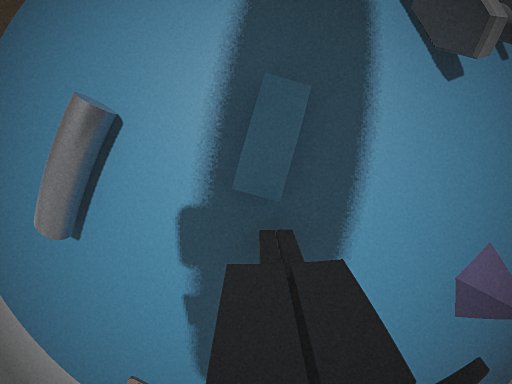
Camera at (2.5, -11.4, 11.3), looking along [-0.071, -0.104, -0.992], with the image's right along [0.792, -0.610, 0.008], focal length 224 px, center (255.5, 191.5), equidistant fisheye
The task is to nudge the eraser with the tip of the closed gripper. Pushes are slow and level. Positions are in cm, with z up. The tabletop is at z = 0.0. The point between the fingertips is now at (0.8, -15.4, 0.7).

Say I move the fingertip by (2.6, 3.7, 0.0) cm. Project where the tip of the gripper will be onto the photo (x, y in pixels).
(272, 159)

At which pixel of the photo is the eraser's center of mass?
(271, 136)

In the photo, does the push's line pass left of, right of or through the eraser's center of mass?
Through it

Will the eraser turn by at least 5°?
No
